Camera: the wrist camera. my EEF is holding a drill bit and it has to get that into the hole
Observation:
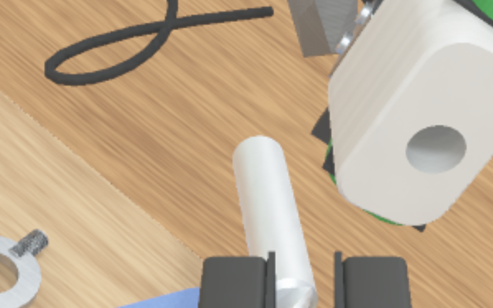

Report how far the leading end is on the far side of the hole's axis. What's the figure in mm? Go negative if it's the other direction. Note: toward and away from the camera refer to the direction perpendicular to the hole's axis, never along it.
-12
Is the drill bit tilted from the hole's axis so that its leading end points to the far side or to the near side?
Far side
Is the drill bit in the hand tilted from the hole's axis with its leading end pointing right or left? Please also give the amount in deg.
Left, 6°
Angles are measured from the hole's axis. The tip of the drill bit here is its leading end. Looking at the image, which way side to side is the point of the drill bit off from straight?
Left
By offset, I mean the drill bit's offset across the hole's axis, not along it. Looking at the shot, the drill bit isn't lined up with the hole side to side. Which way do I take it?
Right
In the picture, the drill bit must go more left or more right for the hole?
More right
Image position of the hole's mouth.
(436, 149)
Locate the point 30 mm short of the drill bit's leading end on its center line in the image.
(284, 282)
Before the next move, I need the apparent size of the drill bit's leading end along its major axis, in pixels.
41 px
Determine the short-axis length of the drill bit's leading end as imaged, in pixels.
35 px
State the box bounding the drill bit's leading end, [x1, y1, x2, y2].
[237, 137, 277, 173]
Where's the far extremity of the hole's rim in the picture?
(437, 173)
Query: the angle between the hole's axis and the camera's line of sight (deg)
38°
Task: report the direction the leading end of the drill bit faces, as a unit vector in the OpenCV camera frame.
[-0.14, -0.61, 0.78]
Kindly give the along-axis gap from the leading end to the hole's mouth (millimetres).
12 mm
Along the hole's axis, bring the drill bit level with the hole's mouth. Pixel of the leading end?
(256, 104)
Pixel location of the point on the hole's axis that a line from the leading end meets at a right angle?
(445, 200)
